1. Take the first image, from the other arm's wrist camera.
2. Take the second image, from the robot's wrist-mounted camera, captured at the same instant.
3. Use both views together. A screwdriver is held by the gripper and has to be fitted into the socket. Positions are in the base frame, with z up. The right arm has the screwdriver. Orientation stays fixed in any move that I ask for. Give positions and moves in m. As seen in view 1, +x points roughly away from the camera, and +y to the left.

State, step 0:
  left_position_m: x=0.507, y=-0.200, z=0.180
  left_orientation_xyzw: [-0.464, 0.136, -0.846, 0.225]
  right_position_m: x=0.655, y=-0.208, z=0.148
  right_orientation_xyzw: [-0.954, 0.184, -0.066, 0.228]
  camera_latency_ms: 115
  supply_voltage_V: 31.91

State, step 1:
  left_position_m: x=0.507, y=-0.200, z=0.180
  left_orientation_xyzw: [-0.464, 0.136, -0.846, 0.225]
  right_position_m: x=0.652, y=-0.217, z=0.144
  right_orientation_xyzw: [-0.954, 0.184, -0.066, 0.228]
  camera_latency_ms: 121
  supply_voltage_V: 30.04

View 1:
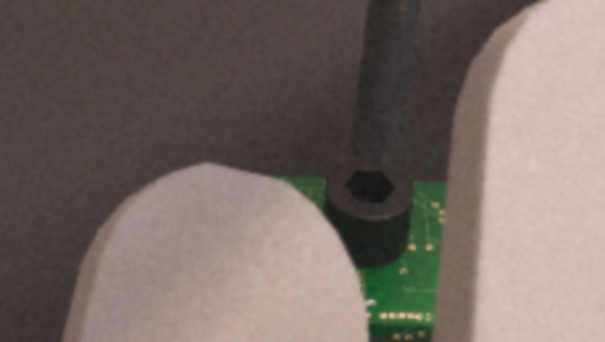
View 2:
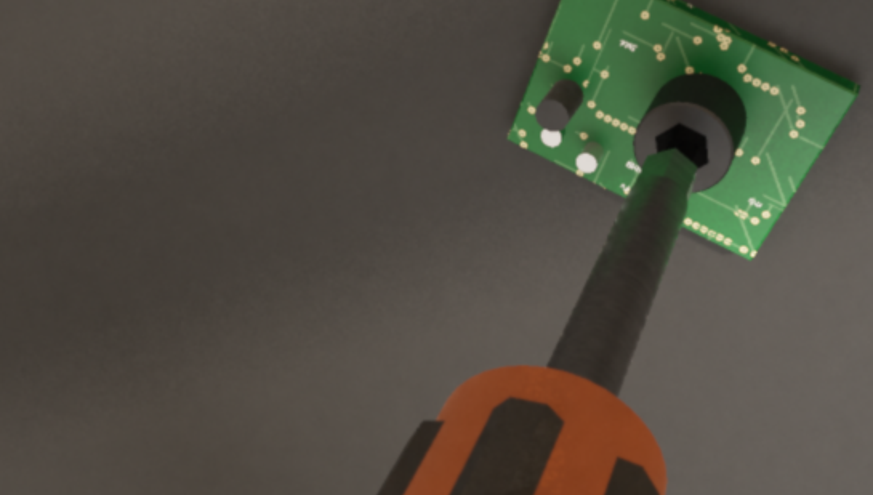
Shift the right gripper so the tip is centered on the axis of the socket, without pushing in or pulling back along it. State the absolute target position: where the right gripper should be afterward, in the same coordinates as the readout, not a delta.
x=0.652, y=-0.217, z=0.144
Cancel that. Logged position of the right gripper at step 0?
x=0.655, y=-0.208, z=0.148
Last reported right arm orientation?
[-0.954, 0.184, -0.066, 0.228]
